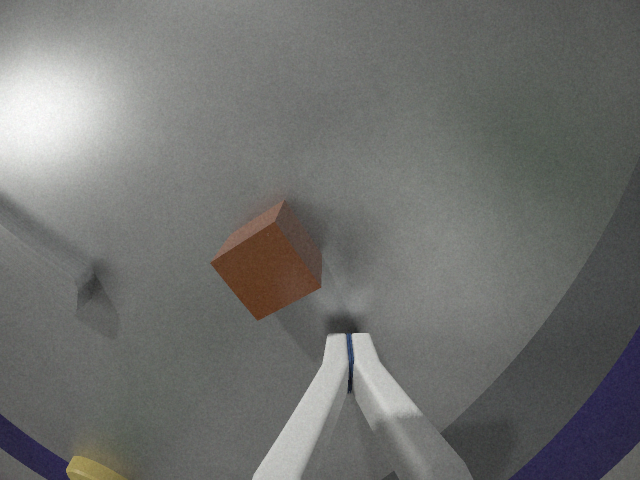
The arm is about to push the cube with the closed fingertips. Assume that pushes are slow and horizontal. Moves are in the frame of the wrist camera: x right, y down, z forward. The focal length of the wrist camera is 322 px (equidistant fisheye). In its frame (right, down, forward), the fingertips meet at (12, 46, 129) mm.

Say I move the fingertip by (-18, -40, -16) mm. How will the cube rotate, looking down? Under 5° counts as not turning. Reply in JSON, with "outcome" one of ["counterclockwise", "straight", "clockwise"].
{"outcome": "counterclockwise"}
